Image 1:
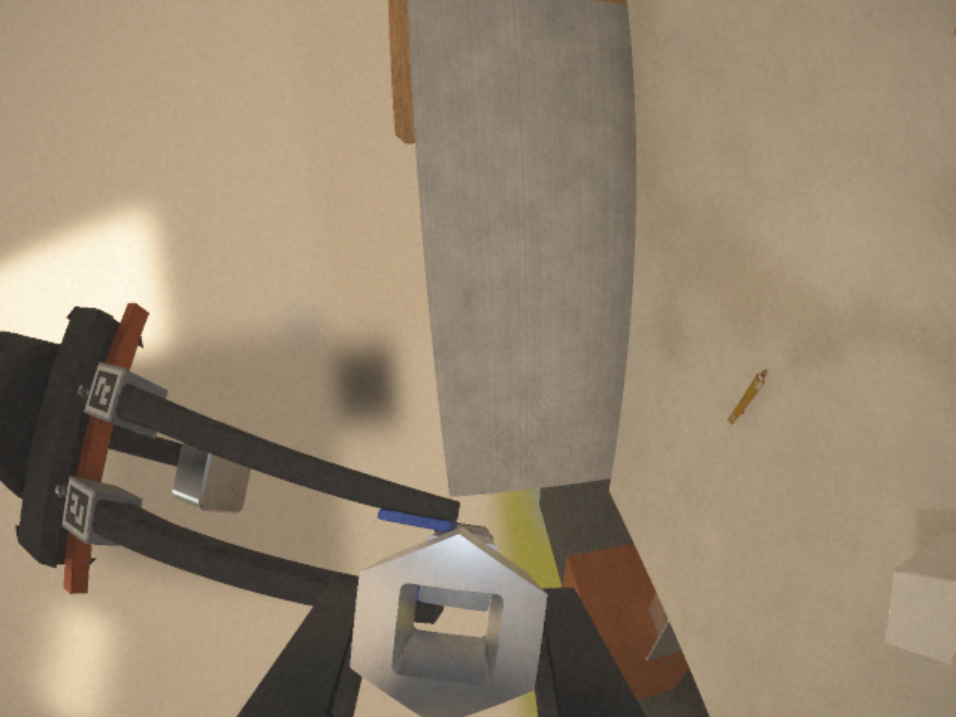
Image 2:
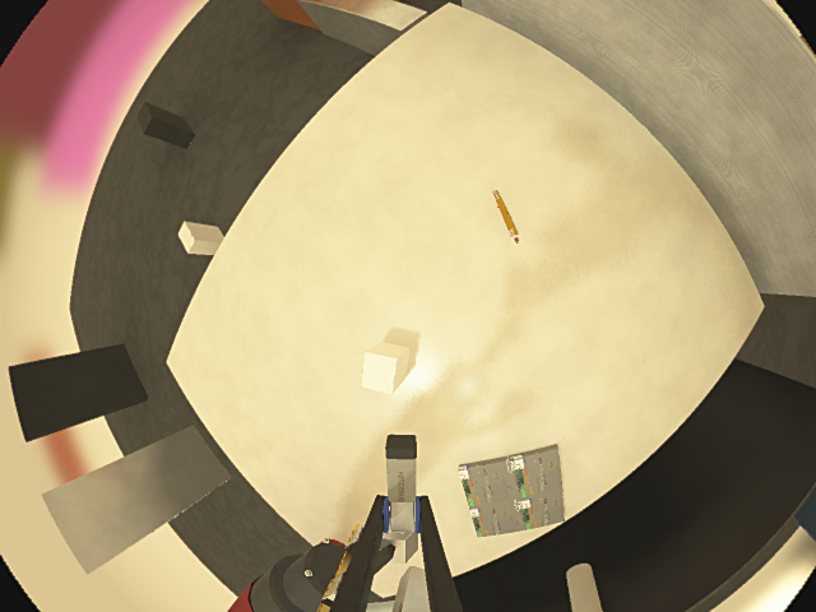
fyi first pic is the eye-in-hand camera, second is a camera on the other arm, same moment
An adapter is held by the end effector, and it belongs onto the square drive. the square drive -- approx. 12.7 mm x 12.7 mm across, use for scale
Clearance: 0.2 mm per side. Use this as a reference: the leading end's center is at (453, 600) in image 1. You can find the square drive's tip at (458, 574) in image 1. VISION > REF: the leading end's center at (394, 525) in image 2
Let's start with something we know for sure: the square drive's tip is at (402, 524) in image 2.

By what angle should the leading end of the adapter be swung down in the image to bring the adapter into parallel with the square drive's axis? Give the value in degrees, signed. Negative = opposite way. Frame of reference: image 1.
0

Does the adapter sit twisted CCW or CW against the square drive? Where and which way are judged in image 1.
It sits twisted 2° CCW.

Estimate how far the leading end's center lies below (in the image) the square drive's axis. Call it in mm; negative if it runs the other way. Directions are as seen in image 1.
4.9

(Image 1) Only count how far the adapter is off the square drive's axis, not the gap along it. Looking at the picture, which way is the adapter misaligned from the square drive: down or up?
Down

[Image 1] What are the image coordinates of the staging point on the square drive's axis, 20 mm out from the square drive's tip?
(454, 596)

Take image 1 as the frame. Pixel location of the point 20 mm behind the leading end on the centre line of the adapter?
(447, 630)

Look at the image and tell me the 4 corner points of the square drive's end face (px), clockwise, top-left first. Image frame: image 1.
(428, 534), (498, 545), (488, 612), (417, 601)

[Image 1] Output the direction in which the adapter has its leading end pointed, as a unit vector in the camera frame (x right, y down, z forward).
[-0.02, 0.34, 0.94]

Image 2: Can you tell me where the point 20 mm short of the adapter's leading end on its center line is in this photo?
(395, 545)

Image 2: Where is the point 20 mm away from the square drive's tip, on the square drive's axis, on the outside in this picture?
(403, 545)

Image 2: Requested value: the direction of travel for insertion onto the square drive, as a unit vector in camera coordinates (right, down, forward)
[0.00, -1.00, -0.09]

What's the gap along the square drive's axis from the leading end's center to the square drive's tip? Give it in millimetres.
0.1 mm

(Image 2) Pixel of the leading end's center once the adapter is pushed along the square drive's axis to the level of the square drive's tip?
(394, 524)

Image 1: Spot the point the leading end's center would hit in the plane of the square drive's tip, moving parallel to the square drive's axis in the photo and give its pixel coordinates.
(453, 600)

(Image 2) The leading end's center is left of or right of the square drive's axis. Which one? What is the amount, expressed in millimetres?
left, 5.0 mm
